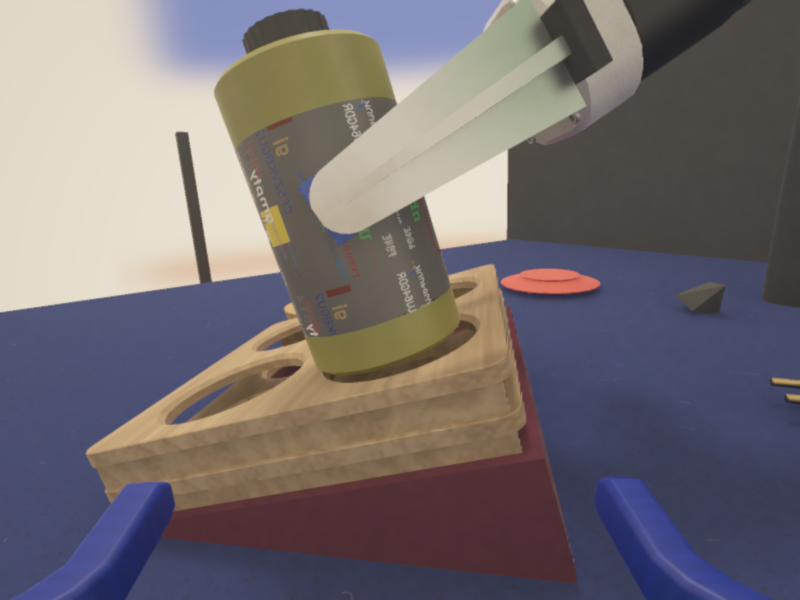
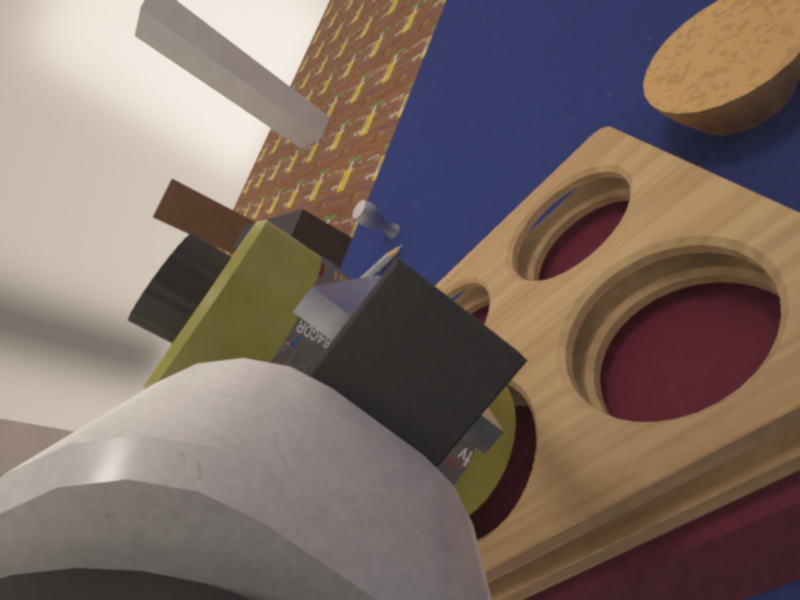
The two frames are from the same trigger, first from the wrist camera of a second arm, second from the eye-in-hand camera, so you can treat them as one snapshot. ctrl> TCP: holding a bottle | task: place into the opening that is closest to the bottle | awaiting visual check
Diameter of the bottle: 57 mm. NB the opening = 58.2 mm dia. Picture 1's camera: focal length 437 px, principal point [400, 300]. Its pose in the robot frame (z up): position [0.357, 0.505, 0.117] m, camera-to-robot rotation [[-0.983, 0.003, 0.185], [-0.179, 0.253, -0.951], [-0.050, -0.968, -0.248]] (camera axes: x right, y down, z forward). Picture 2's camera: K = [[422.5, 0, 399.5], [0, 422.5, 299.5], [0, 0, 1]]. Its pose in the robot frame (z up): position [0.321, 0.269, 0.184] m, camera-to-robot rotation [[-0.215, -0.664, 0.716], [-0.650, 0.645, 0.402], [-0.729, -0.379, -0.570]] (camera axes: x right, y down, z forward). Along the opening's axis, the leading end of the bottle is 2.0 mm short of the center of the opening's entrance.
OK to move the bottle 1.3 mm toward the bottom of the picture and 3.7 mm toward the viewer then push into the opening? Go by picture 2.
Yes. It's already straight, so go ahead.
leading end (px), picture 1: [389, 342]
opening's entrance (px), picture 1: [400, 343]
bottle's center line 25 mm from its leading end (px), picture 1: [368, 280]
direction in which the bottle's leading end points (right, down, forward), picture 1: [0.30, 0.93, 0.20]
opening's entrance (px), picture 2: [465, 452]
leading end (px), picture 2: [457, 443]
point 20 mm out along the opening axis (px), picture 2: [424, 429]
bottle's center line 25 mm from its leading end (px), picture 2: [405, 414]
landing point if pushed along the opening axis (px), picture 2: [461, 446]
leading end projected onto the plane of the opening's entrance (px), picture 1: [390, 347]
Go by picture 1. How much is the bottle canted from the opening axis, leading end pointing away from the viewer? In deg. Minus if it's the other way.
1
